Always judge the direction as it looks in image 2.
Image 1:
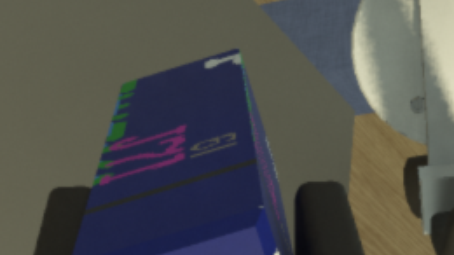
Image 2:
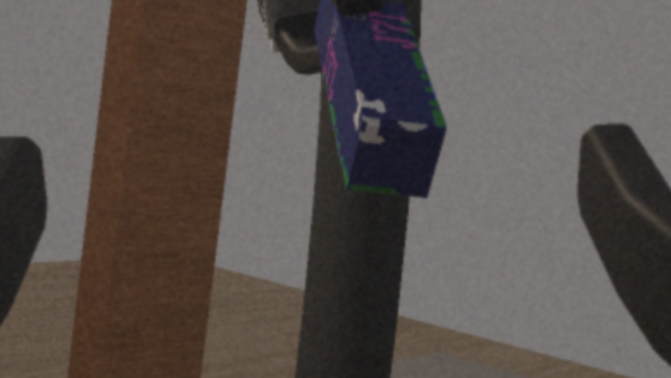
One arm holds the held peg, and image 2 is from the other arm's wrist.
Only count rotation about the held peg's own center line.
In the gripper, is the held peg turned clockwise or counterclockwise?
Clockwise
